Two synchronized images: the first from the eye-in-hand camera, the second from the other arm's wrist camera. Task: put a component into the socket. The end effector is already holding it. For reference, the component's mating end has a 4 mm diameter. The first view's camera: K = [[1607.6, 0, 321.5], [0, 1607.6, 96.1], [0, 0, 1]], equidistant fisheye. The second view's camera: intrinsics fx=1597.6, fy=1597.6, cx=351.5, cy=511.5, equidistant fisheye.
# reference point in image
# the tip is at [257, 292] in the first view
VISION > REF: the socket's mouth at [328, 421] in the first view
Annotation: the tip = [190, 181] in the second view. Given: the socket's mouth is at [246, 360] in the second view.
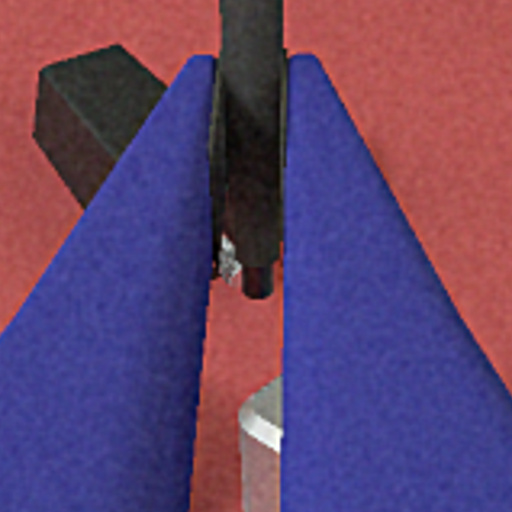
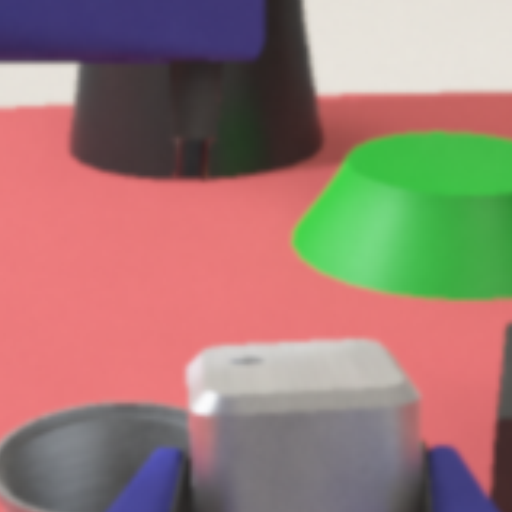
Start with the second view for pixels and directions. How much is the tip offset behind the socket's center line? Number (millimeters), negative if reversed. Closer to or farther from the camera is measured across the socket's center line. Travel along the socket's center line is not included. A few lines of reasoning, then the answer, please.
The second view: tip at [190, 181], socket at [246, 360]
The first view: tip at [257, 292], socket at [328, 421]
Let g be the gap along the axis, d the offset away from the second view's camera, and s the offset to the right in the second view
s ≈ -5.8 mm
In the second view it looks 22.7 mm out along the axis: 0.98 g + 0.19 d = 22.7
In the first view it looks -8.7 mm across the axis (right is positive): -0.74 d + 0.67 s = -8.7
Solving: g = 21.9 mm, d = 6.5 mm
Answer: +6.5
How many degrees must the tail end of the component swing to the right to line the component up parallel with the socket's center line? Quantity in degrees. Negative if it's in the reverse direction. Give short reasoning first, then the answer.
Tip at [190, 181]
10 mm back along its center line: [194, 101]
If it were straight, that would be at [187, 101]
The difference has a component of 7.3 px to the right
At about 8.1 px/mm, that's 7.3 / 8.1 = 0.9 mm
Its tail end leans asin(0.9 / 10) = 5° that way, so its tip points to the left
Answer: -5
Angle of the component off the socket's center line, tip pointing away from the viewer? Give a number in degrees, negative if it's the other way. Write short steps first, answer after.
If it were straight, the component would be seen about 86° from end-on
It's seen about 90° from end-on
Its tail end leans 90 - 86 = 4° away from the viewer, so its tip points toward the viewer
Answer: -4
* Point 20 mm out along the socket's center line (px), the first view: [328, 303]
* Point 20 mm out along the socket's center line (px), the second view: [239, 198]
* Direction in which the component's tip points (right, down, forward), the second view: [-0.05, 0.98, 0.20]
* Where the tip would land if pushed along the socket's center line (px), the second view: [199, 353]
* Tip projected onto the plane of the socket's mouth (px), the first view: [262, 421]
